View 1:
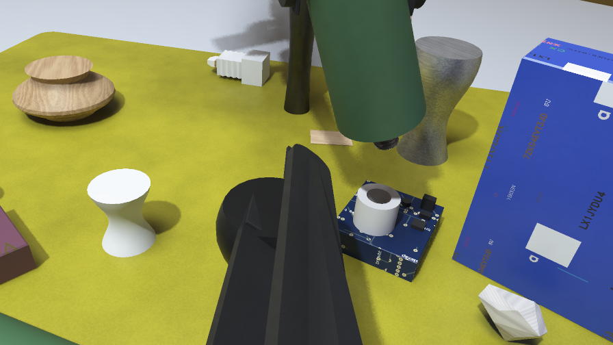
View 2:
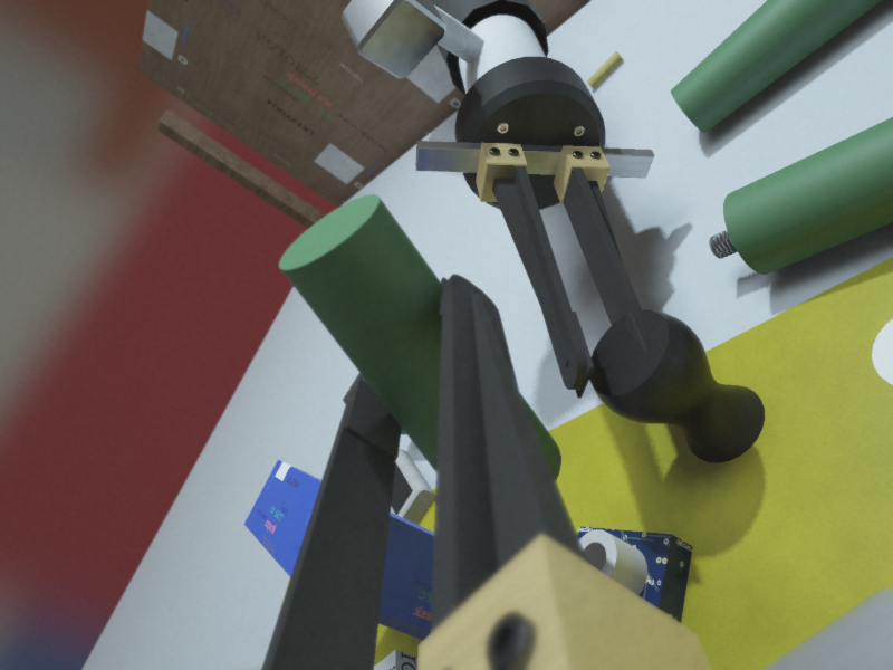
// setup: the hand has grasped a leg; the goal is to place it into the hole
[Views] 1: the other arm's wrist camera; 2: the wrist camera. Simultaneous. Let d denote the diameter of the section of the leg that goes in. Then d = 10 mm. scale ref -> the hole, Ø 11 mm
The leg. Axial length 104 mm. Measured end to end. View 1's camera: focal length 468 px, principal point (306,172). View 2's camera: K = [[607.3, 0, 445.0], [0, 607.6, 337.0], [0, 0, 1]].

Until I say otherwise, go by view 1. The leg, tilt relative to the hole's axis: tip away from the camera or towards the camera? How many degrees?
10.7 deg away
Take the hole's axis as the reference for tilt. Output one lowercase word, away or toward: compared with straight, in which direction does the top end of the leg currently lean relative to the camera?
toward
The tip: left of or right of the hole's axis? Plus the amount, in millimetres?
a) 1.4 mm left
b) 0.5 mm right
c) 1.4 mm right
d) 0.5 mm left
a
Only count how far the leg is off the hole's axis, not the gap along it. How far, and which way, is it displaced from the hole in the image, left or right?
1.4 mm left
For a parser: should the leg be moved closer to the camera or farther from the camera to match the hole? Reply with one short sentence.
It should be moved farther from the camera.
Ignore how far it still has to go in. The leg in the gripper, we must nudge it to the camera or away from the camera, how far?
Away from the camera, 6.8 mm.
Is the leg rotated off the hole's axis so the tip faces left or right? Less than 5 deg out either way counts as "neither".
right
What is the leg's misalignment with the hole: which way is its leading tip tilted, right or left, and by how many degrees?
Right, 18.0 degrees
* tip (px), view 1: (386,142)
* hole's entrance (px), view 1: (379,196)
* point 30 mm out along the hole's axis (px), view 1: (391,137)
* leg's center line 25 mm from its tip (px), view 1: (374,88)
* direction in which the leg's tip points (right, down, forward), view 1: [0.27, 0.74, 0.62]
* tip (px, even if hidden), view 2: (529,501)
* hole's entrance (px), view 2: (593,558)
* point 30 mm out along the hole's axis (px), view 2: (525,524)
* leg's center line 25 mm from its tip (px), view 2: (491,450)
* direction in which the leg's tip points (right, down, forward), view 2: [0.50, 0.72, 0.48]
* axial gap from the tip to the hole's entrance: 30.8 mm
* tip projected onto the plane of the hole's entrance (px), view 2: (597,537)
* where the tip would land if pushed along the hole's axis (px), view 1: (373,204)
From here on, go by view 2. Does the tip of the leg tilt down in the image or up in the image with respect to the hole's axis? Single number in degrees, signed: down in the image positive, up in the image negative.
17.8
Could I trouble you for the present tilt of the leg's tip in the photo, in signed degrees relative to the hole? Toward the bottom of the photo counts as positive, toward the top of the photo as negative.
+17.8°
